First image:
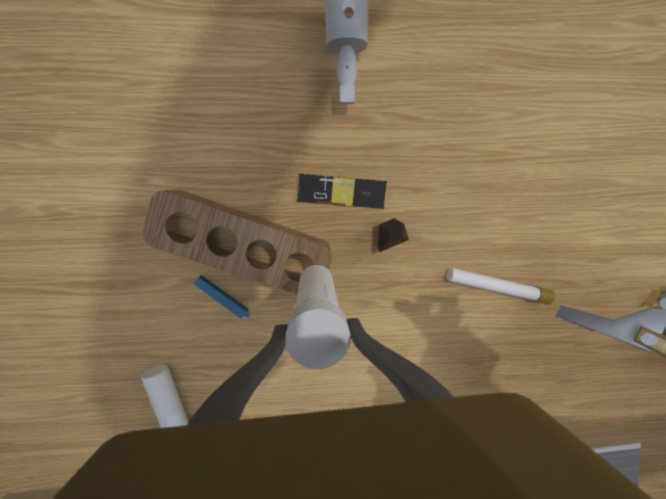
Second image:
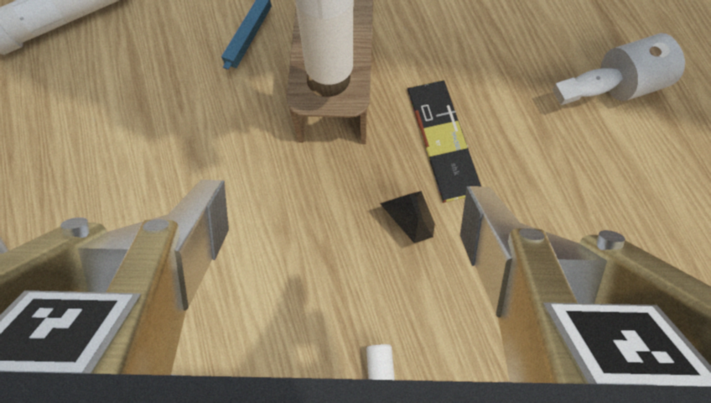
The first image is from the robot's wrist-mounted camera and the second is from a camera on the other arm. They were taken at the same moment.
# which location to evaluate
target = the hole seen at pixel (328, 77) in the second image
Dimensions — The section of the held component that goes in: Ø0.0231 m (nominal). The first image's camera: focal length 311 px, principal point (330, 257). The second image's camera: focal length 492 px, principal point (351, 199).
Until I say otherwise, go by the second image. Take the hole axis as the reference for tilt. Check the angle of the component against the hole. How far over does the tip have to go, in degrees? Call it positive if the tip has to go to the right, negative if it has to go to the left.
+2°
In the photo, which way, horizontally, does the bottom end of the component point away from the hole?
Left
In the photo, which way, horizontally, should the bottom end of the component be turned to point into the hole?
Right
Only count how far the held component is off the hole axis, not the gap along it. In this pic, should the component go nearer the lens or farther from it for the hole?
Farther
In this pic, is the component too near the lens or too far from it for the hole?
Too near
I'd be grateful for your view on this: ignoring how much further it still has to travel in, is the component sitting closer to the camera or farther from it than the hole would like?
closer
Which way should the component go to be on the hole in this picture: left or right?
left
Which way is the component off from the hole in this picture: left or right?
right
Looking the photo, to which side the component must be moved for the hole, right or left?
Left
